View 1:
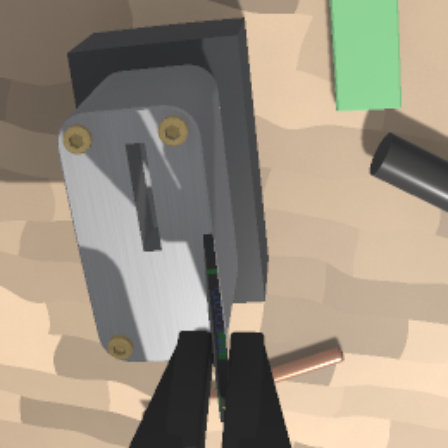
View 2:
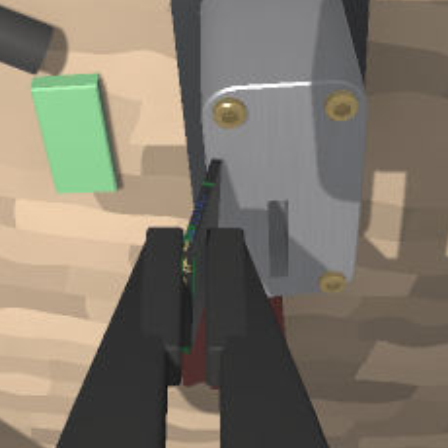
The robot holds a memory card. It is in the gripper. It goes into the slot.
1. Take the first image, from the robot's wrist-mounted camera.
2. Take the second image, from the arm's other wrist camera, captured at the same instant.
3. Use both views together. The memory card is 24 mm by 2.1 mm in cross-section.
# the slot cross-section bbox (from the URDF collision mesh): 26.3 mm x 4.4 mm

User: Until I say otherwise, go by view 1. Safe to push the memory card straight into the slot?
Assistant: Not yet. Swing the memory card's rear end 15° left and 14° to the near side, pivoting on its leading end. Turn it 5° counterclockwise, as seen from its rear end. Move the memory card 19.1 mm left and 9.5 mm to the near side. Then push it straight in.
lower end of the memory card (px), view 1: (209, 271)
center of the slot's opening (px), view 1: (143, 198)
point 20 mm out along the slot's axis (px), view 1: (125, 239)
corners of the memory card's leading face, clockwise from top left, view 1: (202, 233), (212, 232), (216, 306), (207, 307)
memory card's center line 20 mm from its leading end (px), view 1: (218, 342)
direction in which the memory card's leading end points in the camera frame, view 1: [-0.14, -0.68, 0.72]
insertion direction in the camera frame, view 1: [0.04, -0.43, 0.90]
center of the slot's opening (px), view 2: (278, 241)
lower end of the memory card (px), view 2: (214, 211)
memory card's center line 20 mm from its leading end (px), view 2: (198, 263)
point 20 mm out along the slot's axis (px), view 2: (285, 313)
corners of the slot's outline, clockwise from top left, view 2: (267, 201), (288, 199), (288, 276), (269, 278)
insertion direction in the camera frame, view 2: [-0.03, -0.61, 0.79]
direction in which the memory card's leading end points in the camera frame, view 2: [0.13, -0.33, 0.93]
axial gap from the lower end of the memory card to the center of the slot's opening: 5.2 mm
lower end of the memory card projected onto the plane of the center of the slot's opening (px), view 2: (213, 193)
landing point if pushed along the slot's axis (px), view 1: (212, 260)
